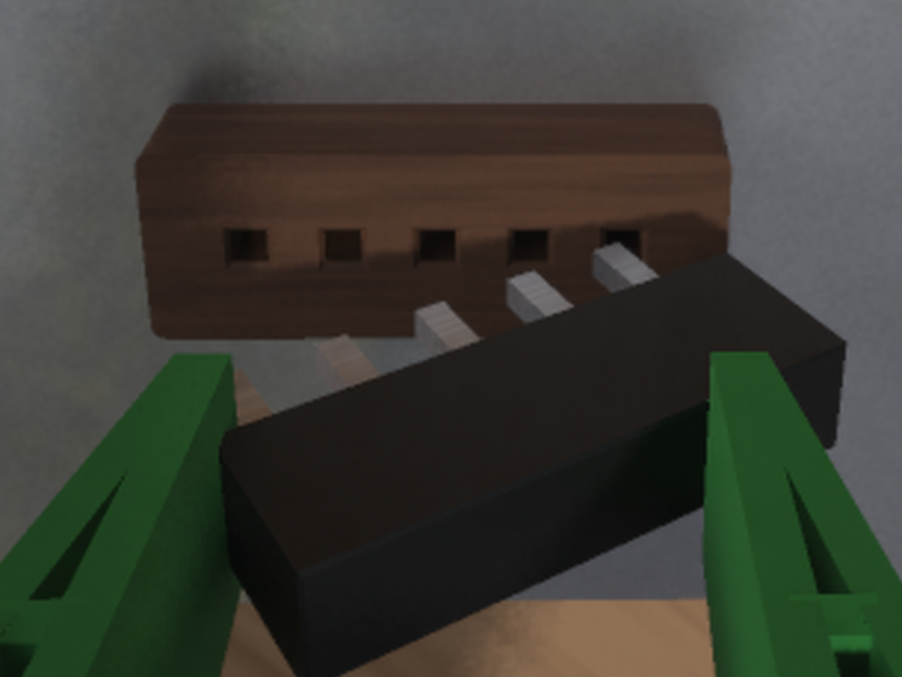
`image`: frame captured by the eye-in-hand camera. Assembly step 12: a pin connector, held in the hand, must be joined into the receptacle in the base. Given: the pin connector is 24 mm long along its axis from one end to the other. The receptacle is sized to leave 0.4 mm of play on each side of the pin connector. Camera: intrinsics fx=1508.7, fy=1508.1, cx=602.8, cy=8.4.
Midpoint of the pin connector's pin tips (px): (429,319)
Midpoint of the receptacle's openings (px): (437,248)
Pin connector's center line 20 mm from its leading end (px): (573,471)
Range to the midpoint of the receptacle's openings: 13.1 cm
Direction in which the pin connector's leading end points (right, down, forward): [-0.56, -0.34, 0.76]
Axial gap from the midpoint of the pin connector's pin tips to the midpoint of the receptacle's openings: 15.0 mm
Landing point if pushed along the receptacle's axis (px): (444,223)
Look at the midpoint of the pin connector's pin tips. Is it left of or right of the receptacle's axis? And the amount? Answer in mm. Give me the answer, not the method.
Right, 0.3 mm
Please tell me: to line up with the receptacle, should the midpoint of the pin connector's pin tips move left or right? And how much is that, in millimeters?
Left, 0.3 mm
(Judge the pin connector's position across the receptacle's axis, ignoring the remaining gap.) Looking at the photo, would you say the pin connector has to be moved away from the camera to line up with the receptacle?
Yes
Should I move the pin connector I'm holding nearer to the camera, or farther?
I should move it farther.
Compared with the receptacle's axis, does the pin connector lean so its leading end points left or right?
Left
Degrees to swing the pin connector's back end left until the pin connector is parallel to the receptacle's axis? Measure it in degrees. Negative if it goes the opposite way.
32.5
